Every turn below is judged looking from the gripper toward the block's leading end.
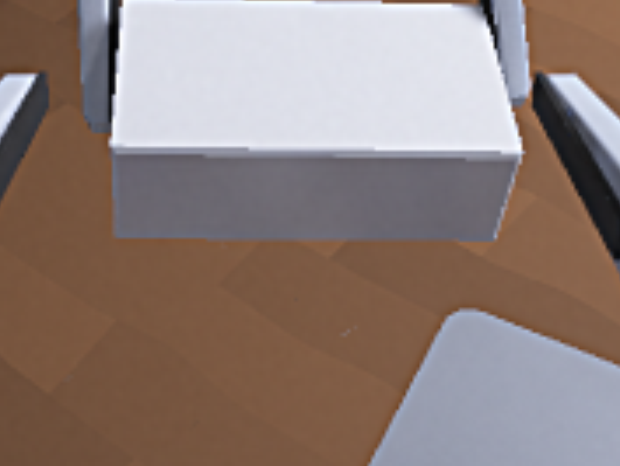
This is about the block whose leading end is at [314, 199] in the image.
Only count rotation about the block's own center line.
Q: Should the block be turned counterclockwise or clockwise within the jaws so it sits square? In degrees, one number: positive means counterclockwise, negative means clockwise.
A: -6
